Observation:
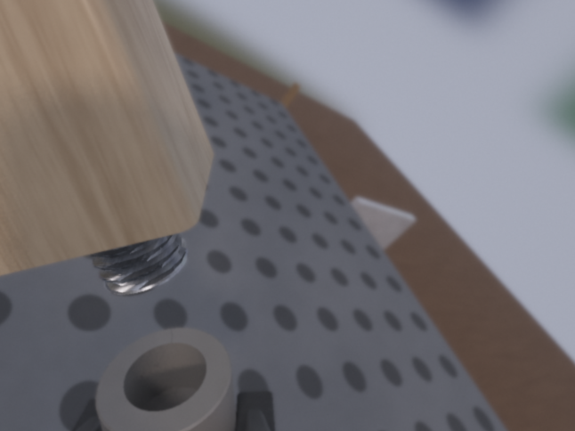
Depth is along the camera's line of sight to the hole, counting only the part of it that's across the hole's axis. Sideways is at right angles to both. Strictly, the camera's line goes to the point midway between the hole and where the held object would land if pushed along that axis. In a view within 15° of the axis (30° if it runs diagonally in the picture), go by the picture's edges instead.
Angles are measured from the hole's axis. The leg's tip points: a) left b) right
b
